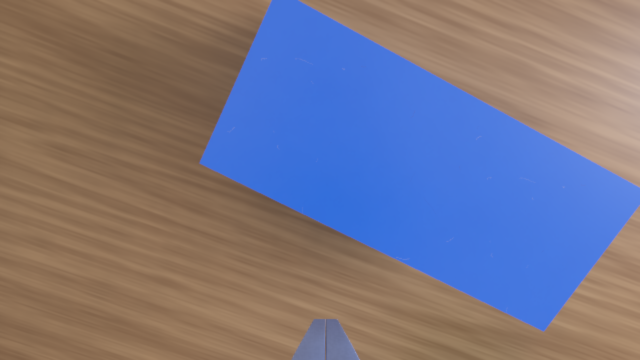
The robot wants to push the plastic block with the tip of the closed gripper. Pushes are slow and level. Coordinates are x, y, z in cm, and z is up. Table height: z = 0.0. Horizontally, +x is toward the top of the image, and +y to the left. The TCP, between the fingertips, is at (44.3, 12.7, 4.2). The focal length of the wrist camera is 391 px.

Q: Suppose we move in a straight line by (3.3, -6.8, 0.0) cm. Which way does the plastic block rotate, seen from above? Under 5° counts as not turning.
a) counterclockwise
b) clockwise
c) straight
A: a

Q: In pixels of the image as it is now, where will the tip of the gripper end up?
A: (587, 219)

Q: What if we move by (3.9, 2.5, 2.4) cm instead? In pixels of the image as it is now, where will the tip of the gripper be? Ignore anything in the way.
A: (204, 229)
